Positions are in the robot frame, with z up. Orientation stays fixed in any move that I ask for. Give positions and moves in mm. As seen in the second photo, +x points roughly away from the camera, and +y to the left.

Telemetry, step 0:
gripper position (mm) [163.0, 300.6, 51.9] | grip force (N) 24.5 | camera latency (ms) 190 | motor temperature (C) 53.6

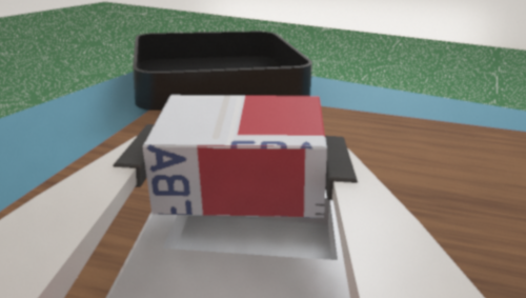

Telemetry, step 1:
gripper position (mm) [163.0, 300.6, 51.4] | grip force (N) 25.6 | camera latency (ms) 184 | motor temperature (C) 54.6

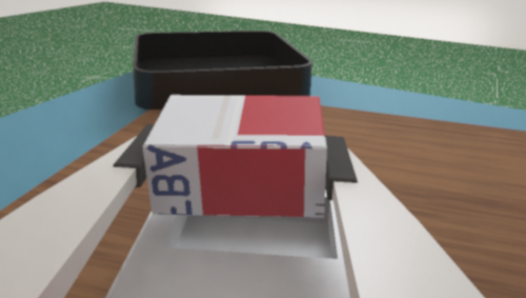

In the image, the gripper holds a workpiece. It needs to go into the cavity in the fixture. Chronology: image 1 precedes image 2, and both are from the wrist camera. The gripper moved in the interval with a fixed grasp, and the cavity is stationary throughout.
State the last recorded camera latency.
184 ms
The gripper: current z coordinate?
51.4 mm
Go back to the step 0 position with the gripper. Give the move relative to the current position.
[0.0, 0.0, 0.5]
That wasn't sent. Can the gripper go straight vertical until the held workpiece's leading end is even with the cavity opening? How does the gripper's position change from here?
[0.0, 0.0, -12.0]
